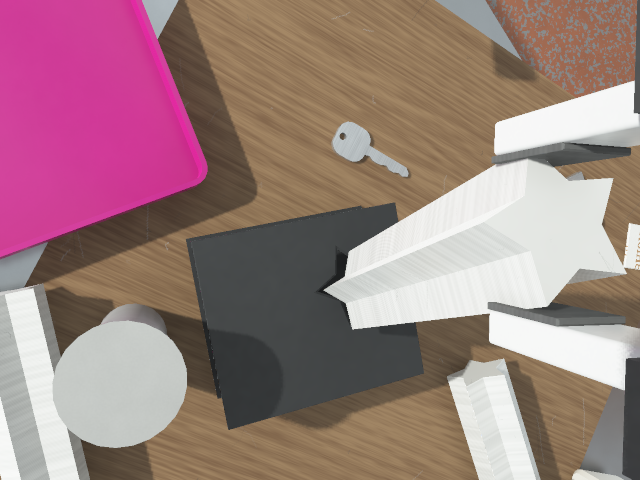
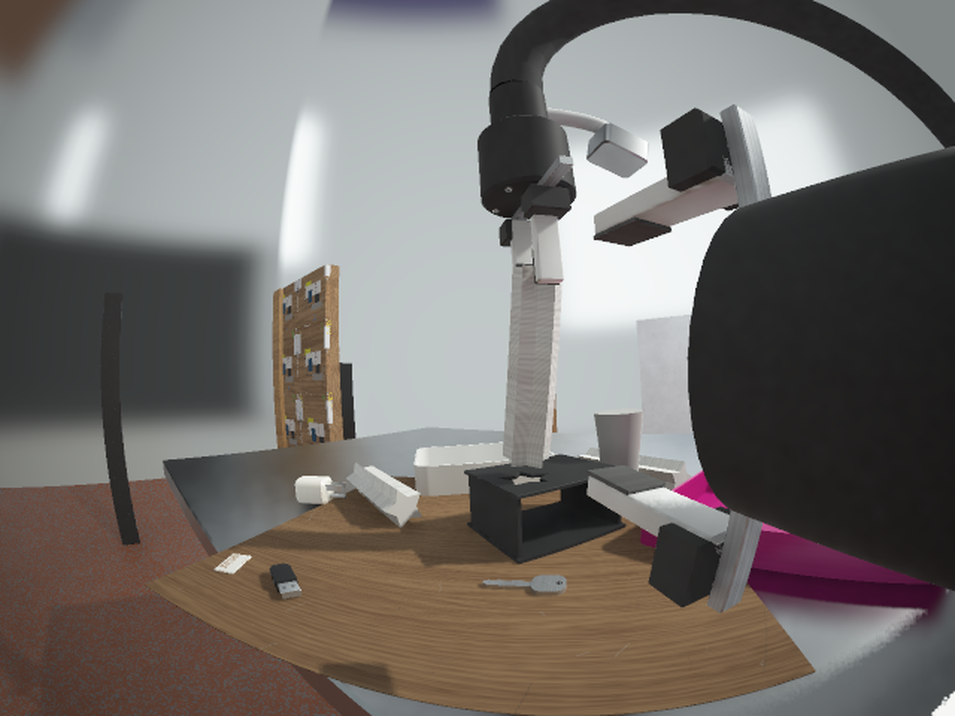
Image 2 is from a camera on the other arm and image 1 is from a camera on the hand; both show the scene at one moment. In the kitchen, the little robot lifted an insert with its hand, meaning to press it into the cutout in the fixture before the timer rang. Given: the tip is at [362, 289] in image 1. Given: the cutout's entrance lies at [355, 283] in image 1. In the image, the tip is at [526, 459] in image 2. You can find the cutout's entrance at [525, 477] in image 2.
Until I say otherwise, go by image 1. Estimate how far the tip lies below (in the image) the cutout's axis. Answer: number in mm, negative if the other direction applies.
1.8
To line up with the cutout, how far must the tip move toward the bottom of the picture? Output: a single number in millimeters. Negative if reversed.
-1.8
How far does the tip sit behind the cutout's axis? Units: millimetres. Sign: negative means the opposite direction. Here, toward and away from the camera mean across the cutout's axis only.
-0.9
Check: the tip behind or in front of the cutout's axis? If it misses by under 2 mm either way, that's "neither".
neither
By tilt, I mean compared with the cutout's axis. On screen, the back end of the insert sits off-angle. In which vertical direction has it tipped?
Up
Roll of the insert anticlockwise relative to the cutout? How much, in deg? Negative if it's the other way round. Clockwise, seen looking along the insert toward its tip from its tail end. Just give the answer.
-12
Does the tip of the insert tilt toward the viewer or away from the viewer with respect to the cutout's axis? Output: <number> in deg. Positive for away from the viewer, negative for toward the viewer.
6
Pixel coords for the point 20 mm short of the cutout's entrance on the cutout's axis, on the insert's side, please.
[371, 288]
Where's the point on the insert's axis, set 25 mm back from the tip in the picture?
[382, 283]
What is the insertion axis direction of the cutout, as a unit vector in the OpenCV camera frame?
[-0.28, -0.02, 0.96]
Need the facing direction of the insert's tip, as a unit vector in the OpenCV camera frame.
[-0.23, 0.19, 0.95]
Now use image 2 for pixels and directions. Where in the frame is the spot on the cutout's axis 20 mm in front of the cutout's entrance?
[524, 451]
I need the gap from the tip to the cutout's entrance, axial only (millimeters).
13.1
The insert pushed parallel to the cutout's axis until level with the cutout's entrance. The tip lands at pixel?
[526, 477]
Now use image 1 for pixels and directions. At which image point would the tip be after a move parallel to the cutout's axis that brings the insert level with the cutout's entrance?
[352, 286]
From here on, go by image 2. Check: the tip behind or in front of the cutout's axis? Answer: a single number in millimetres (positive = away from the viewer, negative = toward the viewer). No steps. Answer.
1.8
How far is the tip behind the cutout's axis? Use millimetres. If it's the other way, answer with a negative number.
1.8
